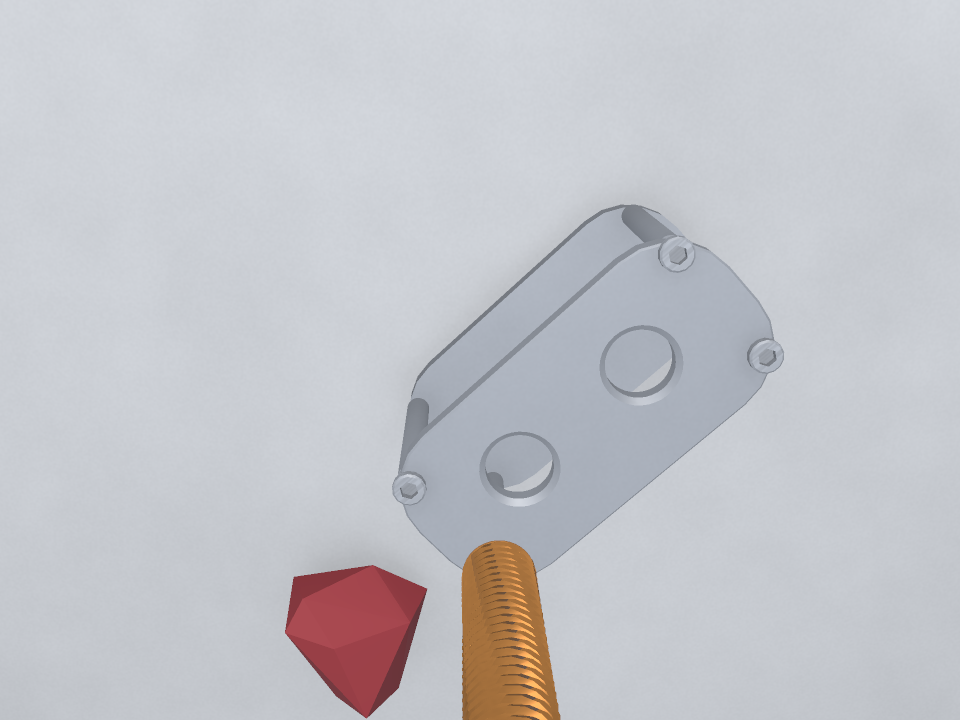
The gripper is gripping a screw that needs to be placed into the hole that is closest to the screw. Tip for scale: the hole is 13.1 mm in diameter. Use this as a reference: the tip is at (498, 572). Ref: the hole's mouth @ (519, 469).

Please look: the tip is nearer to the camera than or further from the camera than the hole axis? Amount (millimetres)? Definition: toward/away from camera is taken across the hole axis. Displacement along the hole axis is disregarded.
4 mm further
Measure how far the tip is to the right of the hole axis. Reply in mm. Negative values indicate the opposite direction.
-6
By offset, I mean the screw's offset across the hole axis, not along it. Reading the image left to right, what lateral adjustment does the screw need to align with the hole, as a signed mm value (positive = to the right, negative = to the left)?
+6 mm
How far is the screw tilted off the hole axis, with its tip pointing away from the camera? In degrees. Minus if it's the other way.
+3
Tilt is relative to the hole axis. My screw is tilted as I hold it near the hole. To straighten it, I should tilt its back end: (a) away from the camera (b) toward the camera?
a
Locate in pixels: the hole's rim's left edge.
(485, 473)
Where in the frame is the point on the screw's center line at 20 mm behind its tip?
(504, 637)
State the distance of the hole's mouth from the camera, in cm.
18.3 cm
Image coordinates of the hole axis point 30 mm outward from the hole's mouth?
(531, 545)
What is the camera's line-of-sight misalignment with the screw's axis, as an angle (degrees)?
26
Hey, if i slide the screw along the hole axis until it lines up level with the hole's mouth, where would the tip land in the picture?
(492, 490)
